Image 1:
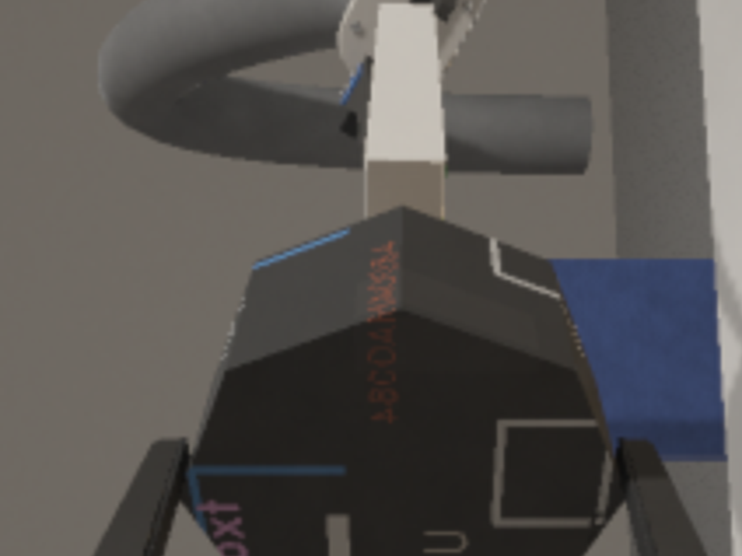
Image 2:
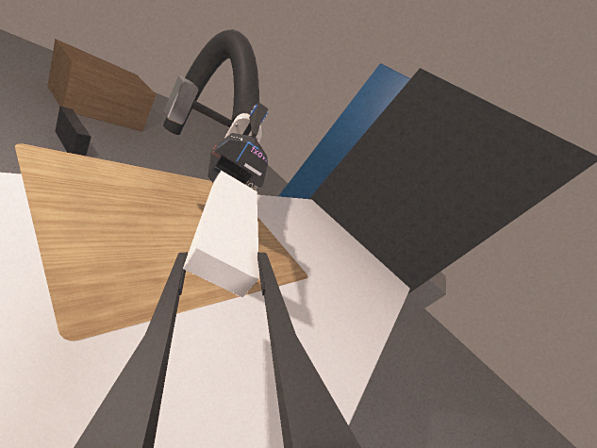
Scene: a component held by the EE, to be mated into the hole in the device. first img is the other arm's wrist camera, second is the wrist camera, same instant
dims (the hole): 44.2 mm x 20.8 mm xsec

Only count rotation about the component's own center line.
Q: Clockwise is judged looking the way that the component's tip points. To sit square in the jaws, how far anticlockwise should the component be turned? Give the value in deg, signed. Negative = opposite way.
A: 30
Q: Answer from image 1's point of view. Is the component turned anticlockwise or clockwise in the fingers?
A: anticlockwise
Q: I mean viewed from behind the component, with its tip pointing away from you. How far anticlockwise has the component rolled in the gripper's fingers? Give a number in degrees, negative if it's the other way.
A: -30
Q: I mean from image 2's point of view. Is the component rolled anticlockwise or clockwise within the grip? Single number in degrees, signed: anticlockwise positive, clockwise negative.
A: -30
